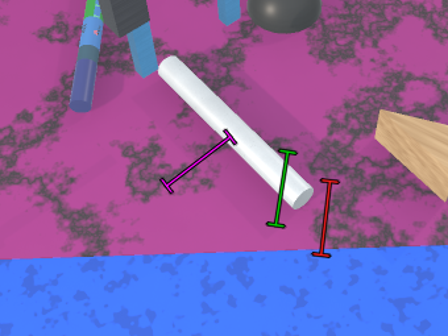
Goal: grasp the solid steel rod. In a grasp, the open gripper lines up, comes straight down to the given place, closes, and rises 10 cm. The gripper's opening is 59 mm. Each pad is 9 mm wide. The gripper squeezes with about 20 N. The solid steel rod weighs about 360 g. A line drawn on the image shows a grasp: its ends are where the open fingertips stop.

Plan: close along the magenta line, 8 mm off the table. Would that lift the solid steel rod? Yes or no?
No
